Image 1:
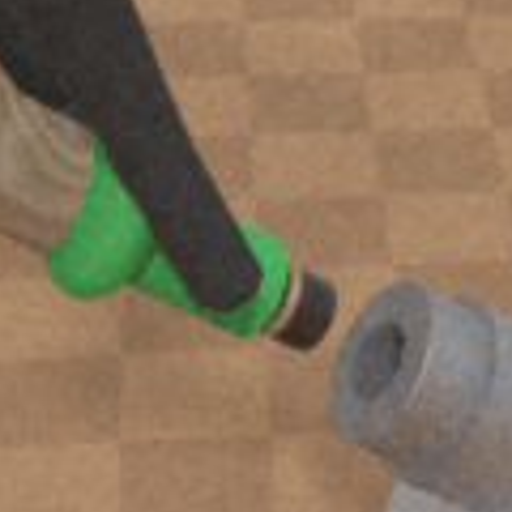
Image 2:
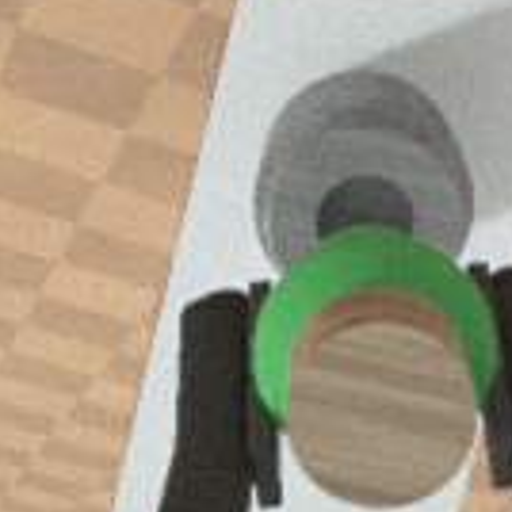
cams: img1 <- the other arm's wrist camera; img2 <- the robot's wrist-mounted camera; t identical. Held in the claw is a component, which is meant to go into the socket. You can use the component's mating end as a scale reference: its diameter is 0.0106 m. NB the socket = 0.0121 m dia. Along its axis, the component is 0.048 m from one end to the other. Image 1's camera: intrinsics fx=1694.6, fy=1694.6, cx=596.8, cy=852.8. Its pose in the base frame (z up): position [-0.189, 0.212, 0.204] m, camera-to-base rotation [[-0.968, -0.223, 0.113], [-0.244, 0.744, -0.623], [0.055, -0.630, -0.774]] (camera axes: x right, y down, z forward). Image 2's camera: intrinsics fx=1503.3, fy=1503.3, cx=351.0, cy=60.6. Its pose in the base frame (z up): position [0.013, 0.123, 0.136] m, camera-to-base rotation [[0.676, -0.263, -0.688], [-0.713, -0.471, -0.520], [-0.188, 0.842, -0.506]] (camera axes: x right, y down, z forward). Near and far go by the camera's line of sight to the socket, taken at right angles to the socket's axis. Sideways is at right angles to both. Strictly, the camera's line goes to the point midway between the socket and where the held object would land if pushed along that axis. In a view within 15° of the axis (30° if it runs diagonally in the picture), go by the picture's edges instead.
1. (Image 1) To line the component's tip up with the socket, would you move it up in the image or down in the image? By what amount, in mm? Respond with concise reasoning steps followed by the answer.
Tip at [315, 317], socket at [377, 361]
Gap along the axis ≈ 11.9 mm
Pushed straight in, it lands at [384, 351]
Its miss has a component of 11.6 px up in the image
Scale that way ≈ 7.23 px/mm
Offset = 11.6 / 7.23 = 1.6 mm
Answer: down, 1.6 mm
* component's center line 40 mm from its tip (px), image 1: [41, 180]
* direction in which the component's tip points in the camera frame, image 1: [0.72, 0.20, 0.67]
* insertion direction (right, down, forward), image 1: [0.71, 0.20, 0.67]
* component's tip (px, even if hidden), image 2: [365, 263]
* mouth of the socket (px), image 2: [365, 223]
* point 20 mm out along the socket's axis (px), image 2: [370, 267]
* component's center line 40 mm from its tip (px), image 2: [378, 383]
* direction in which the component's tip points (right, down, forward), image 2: [-0.02, -0.13, 0.99]
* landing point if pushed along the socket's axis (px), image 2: [362, 237]
